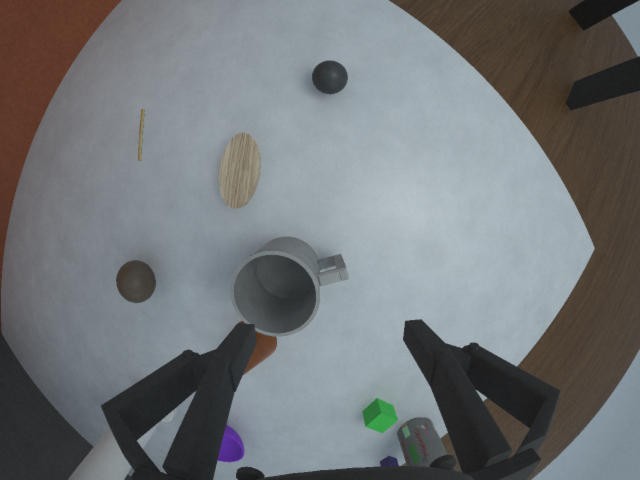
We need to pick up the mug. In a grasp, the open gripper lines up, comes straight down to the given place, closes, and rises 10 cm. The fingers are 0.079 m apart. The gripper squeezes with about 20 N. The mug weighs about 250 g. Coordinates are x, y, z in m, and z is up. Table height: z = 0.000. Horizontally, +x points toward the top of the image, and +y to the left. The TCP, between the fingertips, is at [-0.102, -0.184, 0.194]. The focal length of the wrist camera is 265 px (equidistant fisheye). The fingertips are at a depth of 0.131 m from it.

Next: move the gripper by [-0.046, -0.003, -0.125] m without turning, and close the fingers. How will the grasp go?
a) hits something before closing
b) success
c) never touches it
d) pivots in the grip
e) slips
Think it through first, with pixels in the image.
Open fingertips: [289, 316] and [366, 314]
Their height above the table: 0.069 m
Way in: a finger hits the mug at [285, 334].
Answer: a

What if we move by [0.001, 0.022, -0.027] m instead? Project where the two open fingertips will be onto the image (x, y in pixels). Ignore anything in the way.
[231, 311] and [356, 311]

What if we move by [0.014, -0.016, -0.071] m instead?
[296, 274] and [398, 271]

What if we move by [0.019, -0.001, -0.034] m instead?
[266, 281] and [391, 279]

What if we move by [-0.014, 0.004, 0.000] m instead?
[251, 355] and [394, 352]

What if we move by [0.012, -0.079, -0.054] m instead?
[383, 282] and [476, 276]

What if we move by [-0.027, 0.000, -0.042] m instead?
[272, 340] and [383, 337]

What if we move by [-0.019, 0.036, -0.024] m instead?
[215, 338] and [334, 341]

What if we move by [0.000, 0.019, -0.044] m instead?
[243, 303] and [358, 303]
